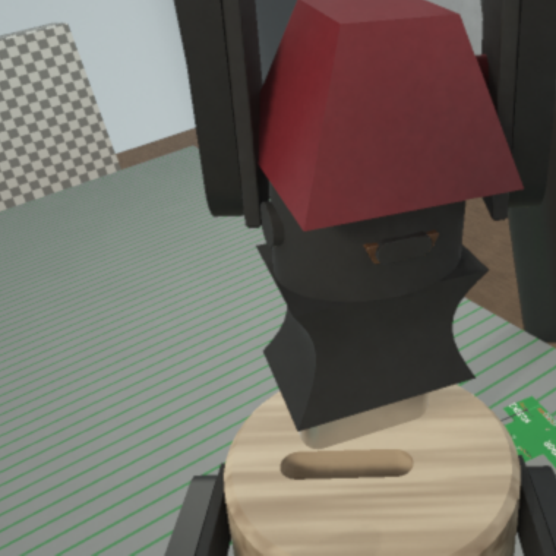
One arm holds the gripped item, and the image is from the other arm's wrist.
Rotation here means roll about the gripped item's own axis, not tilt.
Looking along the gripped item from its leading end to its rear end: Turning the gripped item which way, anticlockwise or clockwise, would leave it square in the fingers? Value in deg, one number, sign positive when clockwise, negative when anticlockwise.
-22
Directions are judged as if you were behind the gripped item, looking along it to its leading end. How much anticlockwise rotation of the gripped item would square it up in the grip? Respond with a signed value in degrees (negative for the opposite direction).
-22
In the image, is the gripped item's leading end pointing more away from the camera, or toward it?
Away
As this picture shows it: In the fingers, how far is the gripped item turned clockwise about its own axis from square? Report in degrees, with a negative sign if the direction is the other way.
-22
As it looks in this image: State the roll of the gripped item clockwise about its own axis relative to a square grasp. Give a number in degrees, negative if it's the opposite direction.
-22
